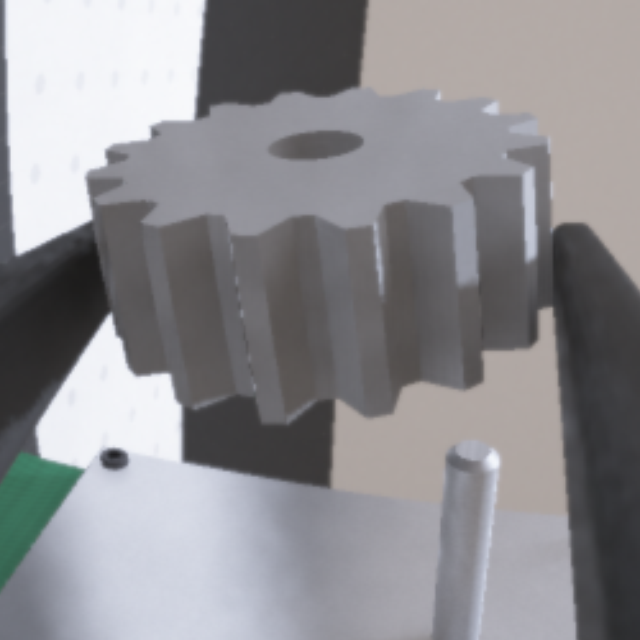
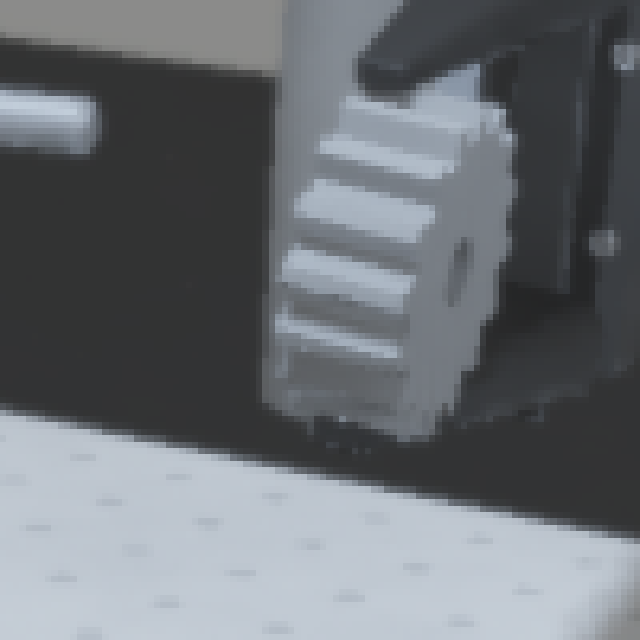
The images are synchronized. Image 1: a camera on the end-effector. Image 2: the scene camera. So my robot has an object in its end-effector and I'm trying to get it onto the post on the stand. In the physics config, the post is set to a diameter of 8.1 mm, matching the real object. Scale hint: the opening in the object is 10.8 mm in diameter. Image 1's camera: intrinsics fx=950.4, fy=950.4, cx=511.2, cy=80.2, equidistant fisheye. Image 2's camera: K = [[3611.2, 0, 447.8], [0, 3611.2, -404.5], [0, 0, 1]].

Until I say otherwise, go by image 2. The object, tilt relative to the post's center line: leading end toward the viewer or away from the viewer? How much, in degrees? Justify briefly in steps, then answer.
If it were straight, the object would be seen about 70° from end-on
It's seen about 72° from end-on
Its rear end leans 72 - 70 = 2° away from the viewer, so its leading end points toward the viewer
Final answer: Toward, 2°
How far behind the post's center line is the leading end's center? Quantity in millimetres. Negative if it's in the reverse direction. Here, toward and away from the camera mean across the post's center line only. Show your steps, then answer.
Image 2: leading end at [340, 242], post at [92, 127]
Image 1: leading end at [333, 301], post at [473, 450]
Let g be the gap along the axis, d the offset away from image 2's camera, and s the offset downward in image 2
s ≈ 13.2 mm
In image 2 it looks 39.7 mm out along the axis: 0.91 g + 0.4 d - 0.01 s = 39.7
In image 1 it looks 15.4 mm out along the axis: 0.81 g - 0.57 d + 0.13 s = 15.4
Solving: g = 33.4 mm, d = 23.5 mm
Final answer: 23.5
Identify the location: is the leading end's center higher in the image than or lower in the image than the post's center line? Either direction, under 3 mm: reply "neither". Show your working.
Leading end at [340, 242], post at [92, 127]
Gap along the axis ≈ 33.2 mm
Pushed straight on, it lands at [142, 220]
Its miss has a component of 87.3 px toward the bottom of the picture
Scale that way ≈ 6.6 px/mm
Offset = 87.3 / 6.6 = 13.2 mm
Final answer: Lower
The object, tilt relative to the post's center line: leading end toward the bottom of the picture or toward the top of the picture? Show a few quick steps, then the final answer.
Leading end at [340, 242]
10 mm back along its center line: [401, 258]
If it were straight, that would be at [402, 249]
The difference has a component of 8.6 px toward the bottom of the picture
At about 6.67 px/mm, that's 8.6 / 6.67 = 1.3 mm
Its rear end leans asin(1.3 / 10) = 7° that way, so its leading end points toward the top of the picture
Final answer: Up
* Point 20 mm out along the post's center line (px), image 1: [484, 336]
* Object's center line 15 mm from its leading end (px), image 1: [319, 181]
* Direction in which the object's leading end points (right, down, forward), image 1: [0.04, 0.97, 0.24]
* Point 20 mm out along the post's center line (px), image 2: [215, 139]
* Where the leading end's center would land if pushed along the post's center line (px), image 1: [330, 518]
